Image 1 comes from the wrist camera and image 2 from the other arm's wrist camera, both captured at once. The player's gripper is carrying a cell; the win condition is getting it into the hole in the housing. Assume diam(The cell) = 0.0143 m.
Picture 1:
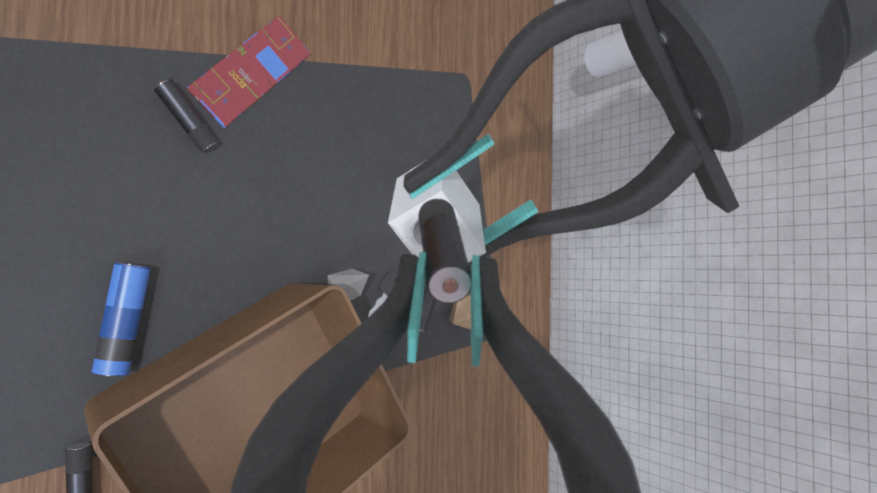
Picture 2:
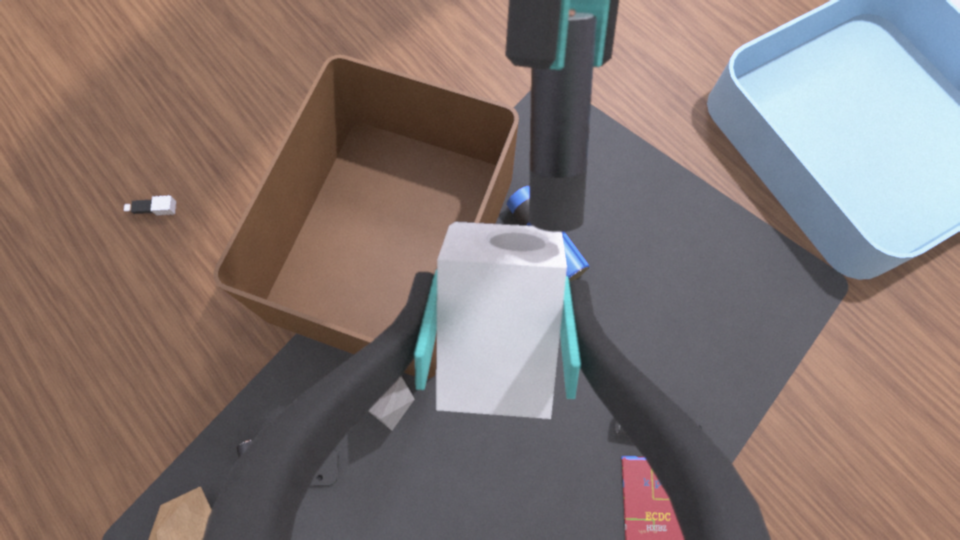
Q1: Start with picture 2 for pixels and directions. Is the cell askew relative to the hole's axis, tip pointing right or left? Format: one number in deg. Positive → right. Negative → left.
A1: 3
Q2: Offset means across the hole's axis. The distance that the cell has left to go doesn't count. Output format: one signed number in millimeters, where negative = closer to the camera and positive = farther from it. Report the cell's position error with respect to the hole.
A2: -8.2
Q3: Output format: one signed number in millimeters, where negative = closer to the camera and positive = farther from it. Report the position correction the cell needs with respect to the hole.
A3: 8.2
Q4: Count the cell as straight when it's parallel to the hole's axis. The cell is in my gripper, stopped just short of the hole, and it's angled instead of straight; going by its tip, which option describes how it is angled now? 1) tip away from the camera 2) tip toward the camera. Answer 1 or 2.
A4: 1
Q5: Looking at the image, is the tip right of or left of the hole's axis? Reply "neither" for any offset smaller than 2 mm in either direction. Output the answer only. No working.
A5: Right
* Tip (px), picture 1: [436, 214]
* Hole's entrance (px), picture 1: [432, 233]
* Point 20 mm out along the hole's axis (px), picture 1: [431, 257]
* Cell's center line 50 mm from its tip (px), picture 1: [450, 285]
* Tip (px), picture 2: [555, 221]
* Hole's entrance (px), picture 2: [517, 239]
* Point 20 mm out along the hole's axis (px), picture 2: [522, 169]
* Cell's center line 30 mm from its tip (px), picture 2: [560, 106]
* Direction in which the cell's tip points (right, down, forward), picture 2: [0.03, 0.88, 0.48]
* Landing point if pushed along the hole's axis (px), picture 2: [553, 252]
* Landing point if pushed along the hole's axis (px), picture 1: [436, 205]
